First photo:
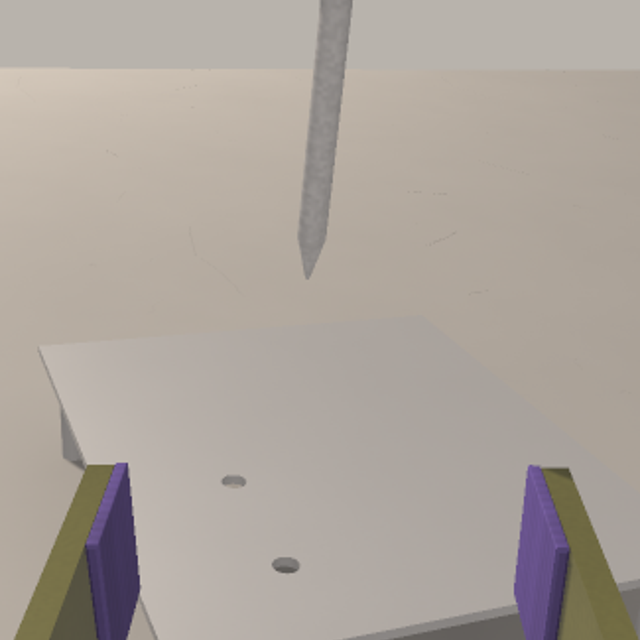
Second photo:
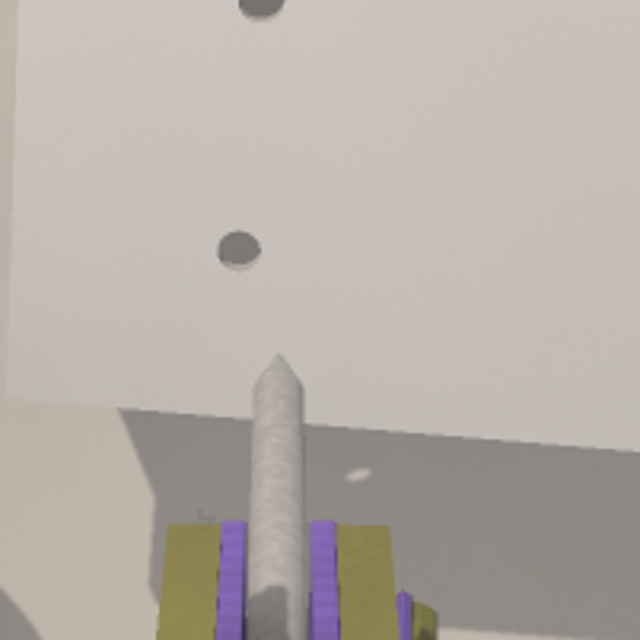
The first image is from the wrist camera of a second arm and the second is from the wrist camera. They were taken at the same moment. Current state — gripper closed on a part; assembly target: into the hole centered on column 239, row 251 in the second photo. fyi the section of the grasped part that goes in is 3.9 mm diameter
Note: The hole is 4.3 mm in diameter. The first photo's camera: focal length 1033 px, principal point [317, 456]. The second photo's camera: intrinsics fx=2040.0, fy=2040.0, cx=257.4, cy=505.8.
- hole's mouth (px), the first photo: [286, 565]
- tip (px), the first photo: [307, 278]
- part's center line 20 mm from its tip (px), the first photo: [322, 132]
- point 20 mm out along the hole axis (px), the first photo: [295, 449]
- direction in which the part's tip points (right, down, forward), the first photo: [-0.10, 0.84, 0.53]
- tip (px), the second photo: [278, 357]
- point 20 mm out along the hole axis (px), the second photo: [234, 333]
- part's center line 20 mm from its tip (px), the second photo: [278, 488]
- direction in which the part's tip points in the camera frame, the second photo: [0.01, -0.53, 0.85]
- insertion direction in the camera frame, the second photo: [0.01, -0.48, 0.88]
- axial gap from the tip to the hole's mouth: 42.3 mm
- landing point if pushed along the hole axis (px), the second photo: [280, 175]
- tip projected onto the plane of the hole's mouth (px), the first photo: [287, 532]

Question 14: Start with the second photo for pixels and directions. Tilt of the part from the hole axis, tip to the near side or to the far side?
near side

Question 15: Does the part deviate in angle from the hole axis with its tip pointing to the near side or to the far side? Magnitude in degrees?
2.9 degrees to the near side

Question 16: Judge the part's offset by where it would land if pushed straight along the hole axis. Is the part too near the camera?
Yes

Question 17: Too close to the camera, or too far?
Too close.

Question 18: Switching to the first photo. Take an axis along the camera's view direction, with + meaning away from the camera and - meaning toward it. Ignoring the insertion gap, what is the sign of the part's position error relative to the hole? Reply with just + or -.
+

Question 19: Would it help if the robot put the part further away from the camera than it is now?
No

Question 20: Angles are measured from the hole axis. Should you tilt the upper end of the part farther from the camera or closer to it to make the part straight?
farther

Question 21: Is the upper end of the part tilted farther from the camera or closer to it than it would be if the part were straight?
closer
